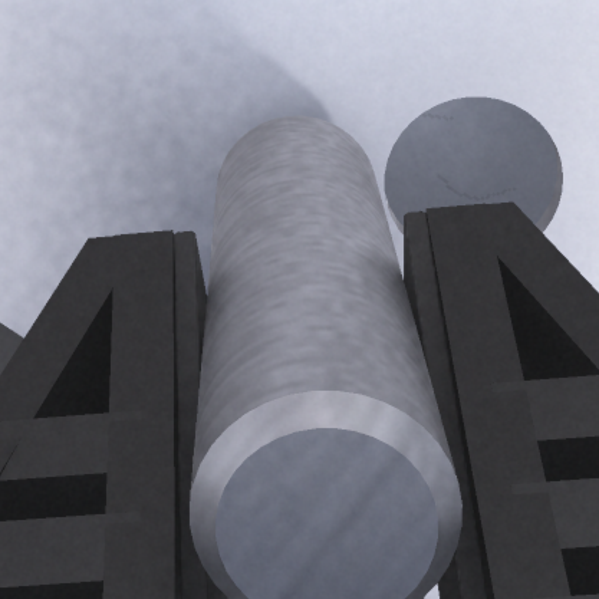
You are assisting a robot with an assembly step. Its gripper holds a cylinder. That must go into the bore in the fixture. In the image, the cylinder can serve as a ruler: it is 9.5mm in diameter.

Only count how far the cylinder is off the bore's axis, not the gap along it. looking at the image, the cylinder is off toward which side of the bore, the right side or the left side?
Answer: the left side
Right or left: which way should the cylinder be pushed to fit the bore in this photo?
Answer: It should be pushed to the right.
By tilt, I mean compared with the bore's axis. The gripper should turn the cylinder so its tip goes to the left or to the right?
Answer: So the tip goes to the right.
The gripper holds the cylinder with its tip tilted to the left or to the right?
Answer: The tip is tilted to the left.
